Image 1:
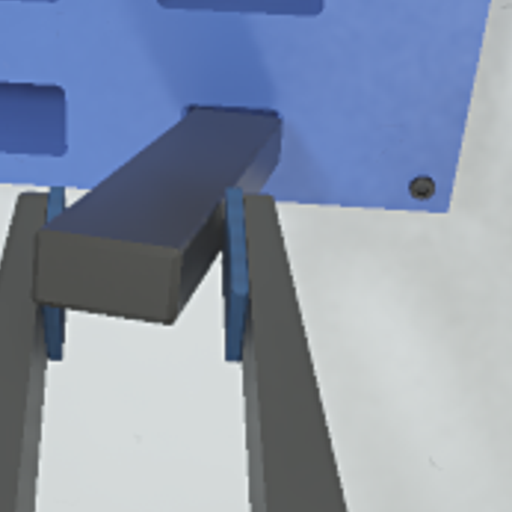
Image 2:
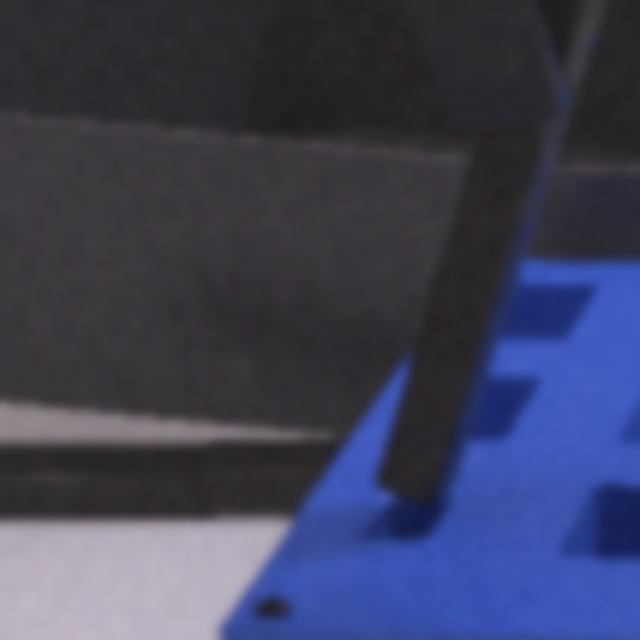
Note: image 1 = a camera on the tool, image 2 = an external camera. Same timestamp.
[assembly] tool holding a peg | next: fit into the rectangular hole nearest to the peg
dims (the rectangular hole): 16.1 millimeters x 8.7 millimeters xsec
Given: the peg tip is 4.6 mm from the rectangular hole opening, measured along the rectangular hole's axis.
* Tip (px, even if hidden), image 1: [236, 136]
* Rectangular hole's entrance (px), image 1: [231, 132]
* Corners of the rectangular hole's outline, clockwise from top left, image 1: [186, 108], [279, 113], [275, 156], [184, 150]
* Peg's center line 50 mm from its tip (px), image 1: [172, 205]
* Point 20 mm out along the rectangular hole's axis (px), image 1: [226, 196]
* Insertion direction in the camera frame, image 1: [0.10, -0.56, 0.82]
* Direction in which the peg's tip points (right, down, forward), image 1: [0.25, -0.23, 0.94]
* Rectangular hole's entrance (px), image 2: [404, 516]
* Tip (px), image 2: [413, 487]
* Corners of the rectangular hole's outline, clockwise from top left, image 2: [386, 493], [449, 495], [422, 538], [357, 537]
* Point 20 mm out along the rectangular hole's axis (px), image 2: [387, 377]
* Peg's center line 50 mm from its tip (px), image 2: [519, 141]
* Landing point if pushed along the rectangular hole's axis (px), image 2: [417, 518]
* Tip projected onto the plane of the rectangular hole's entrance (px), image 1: [237, 122]

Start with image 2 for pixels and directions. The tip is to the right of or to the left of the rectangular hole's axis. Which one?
Right

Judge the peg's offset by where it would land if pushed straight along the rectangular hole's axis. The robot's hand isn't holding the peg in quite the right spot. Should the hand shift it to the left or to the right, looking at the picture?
It should shift it to the left.

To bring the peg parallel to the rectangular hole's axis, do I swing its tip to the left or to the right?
Right

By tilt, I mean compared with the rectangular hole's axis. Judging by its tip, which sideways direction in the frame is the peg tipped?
Left

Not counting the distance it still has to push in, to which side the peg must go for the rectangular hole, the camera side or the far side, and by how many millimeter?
To the far side, 1.5 mm.

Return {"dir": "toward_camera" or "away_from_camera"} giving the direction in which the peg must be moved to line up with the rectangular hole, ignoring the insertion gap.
{"dir": "away_from_camera"}

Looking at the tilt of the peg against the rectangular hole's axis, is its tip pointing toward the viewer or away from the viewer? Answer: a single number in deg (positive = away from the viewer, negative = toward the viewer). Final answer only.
-3.4

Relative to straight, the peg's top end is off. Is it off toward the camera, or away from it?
away

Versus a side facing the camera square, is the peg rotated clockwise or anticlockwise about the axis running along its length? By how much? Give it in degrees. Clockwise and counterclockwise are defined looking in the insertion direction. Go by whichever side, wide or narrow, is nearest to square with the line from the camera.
Clockwise, 8.1°

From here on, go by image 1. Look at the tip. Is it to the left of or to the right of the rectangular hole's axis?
Right

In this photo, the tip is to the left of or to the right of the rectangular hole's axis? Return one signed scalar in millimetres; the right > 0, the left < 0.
0.9
